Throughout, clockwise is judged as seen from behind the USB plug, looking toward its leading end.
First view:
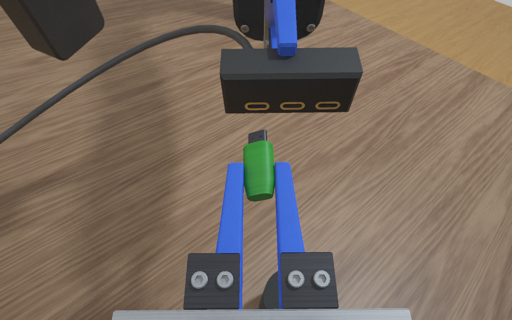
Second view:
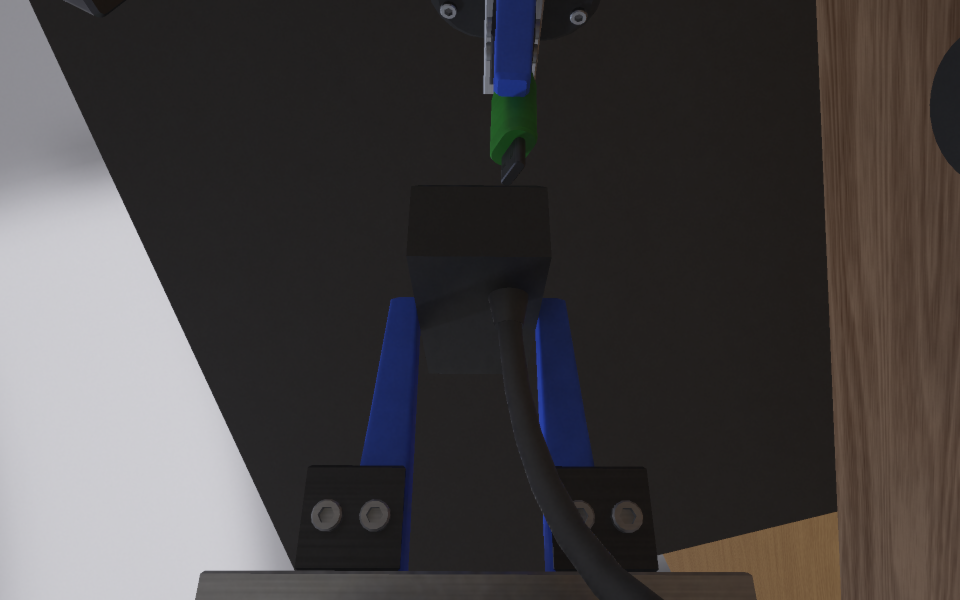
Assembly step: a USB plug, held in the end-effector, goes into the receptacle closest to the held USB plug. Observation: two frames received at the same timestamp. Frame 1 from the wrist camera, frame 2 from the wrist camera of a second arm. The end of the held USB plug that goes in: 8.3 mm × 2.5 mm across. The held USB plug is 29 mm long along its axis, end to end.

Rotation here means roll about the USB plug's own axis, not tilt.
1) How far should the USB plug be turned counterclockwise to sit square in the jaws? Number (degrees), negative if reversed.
-23
